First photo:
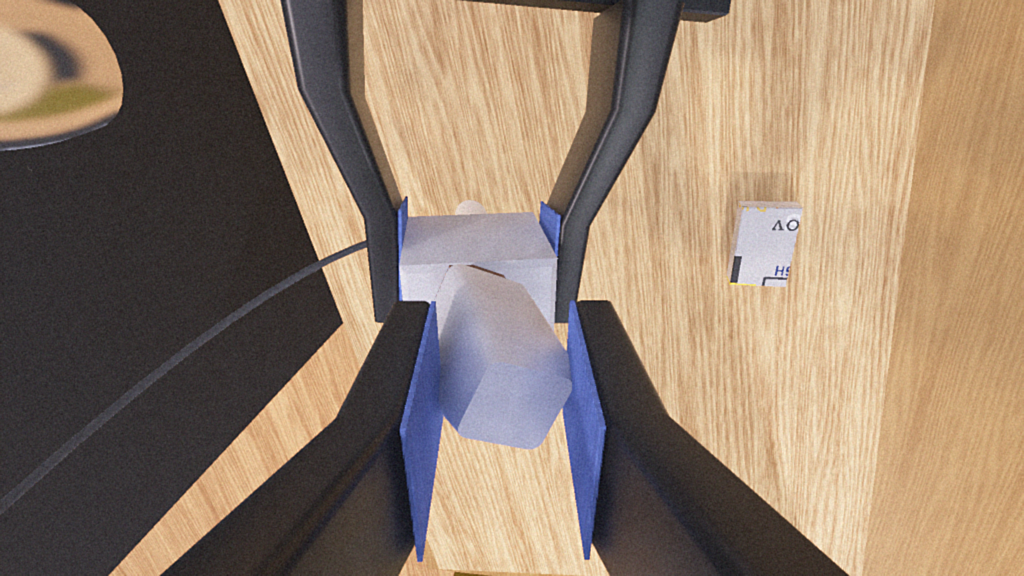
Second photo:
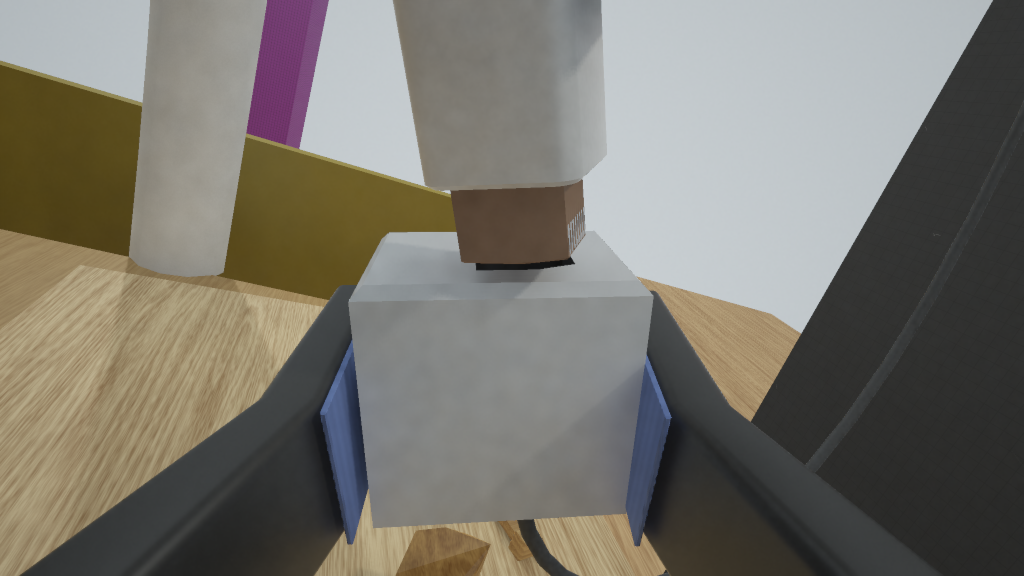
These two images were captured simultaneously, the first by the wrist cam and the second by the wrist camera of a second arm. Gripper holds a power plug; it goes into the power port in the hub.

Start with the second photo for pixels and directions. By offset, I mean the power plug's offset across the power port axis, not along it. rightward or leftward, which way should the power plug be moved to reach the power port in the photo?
leftward

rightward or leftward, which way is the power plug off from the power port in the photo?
rightward

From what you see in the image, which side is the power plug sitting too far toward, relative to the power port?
The right

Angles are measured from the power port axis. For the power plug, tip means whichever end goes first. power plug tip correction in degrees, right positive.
-7.1

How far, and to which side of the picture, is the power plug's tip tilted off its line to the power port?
7.1° to the right

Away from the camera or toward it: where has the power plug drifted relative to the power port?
Toward it

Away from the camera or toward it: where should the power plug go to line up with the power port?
Away from it

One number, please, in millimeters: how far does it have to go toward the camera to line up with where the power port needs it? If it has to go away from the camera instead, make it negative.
-8 mm
